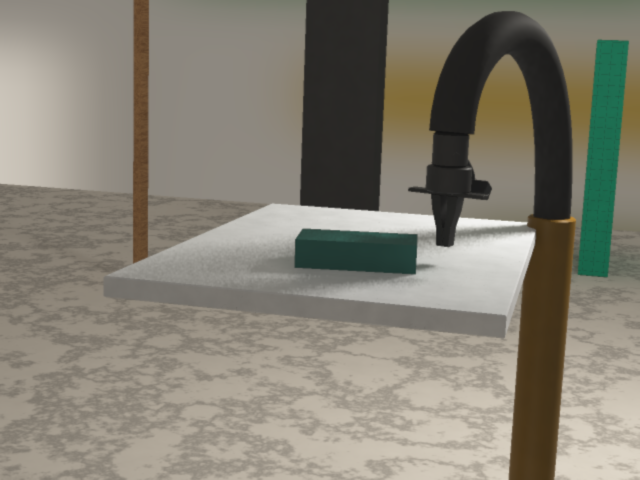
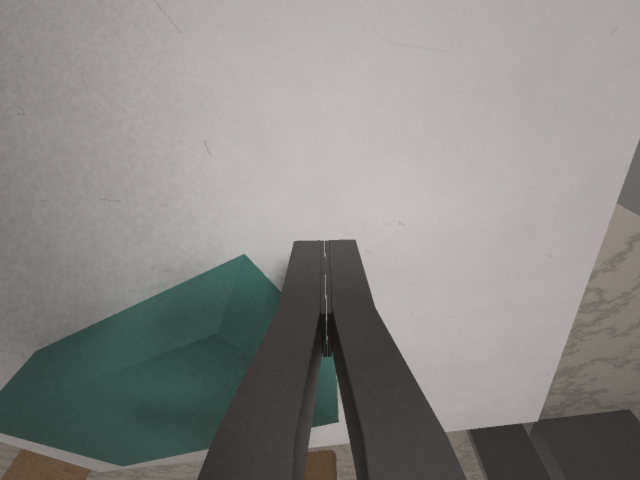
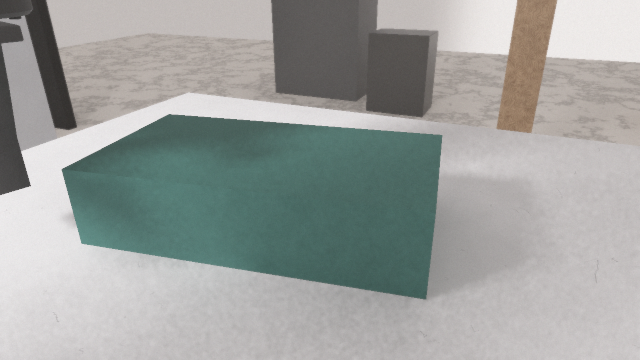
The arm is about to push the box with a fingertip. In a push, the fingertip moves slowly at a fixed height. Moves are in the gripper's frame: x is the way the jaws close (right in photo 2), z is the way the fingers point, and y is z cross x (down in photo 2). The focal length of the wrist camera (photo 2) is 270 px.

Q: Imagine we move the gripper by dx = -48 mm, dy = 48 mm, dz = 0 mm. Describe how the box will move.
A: It slides along with almost no turn.
